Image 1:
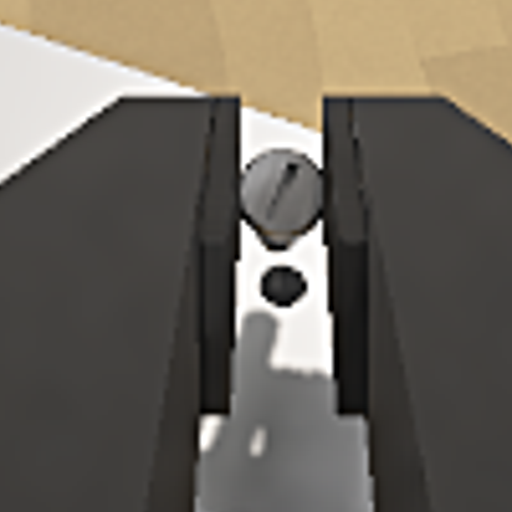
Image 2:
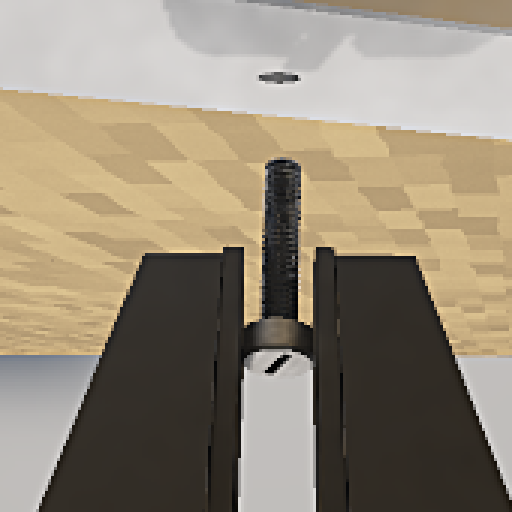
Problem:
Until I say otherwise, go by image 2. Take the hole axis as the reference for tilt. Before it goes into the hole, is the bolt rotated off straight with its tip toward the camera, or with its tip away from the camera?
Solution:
It's rotated with its tip away from the camera.

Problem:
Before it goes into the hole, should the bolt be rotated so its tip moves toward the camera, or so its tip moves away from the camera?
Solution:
It should be rotated so its tip moves toward the camera.

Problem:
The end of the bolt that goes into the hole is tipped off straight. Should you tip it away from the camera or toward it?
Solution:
toward
